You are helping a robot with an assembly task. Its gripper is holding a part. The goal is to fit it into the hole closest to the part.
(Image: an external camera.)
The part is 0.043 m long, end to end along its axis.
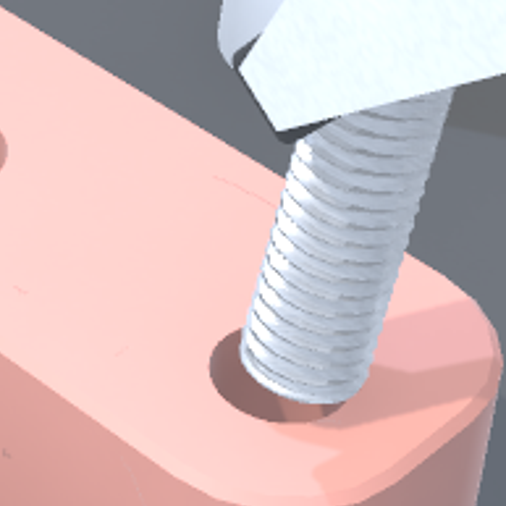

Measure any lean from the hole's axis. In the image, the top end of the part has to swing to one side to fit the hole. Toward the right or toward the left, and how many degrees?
Toward the left, 7°

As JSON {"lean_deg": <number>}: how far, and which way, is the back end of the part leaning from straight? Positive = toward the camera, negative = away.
{"lean_deg": -7}

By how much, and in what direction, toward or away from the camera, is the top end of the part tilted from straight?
7° away from the camera

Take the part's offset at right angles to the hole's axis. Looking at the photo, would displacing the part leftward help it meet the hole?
Yes

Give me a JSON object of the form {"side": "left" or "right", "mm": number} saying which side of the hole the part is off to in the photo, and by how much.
{"side": "right", "mm": 1.4}

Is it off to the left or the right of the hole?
right

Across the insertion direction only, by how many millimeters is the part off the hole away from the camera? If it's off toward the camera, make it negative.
-1.6 mm

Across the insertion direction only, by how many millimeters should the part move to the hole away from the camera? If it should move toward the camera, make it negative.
+1.6 mm
